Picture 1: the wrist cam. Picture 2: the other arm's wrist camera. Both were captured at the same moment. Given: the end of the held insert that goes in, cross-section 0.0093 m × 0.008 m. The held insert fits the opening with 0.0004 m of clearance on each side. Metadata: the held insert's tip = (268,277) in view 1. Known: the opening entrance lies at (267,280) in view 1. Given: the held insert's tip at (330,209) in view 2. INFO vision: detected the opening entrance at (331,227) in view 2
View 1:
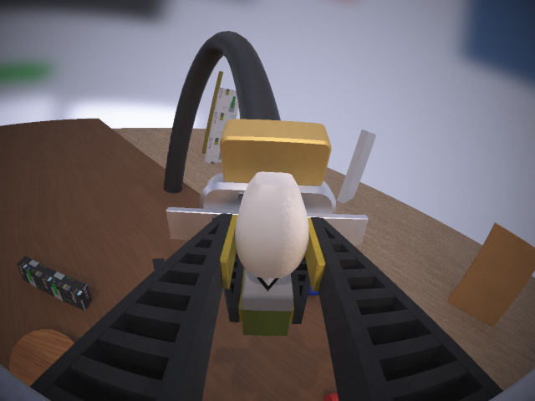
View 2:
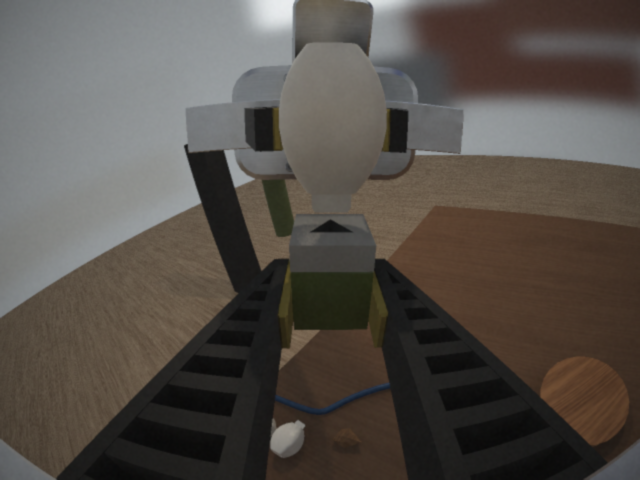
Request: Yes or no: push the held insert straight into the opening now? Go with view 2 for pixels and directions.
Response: No. Move the held insert 2 mm to the near side. Then guide it straight in.
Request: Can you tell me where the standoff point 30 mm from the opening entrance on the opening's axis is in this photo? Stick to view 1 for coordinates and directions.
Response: (271,212)
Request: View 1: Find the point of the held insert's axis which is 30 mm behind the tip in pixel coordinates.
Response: (272,204)
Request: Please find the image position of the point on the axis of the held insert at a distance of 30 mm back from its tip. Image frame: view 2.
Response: (331,84)
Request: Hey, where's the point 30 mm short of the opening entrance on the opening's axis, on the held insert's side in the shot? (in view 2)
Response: (332,100)
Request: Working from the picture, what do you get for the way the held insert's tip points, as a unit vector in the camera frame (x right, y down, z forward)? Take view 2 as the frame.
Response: [0.00, 0.91, 0.41]
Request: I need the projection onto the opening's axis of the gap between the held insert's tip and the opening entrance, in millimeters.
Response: 4 mm
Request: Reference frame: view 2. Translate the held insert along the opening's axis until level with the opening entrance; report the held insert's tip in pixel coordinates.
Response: (330,223)
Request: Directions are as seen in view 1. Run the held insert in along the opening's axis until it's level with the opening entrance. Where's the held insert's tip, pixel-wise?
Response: (267,285)
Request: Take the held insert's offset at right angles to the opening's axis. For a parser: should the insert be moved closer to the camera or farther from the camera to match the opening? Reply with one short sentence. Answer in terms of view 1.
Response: It should be moved farther from the camera.
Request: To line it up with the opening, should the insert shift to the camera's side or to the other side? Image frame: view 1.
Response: the other side
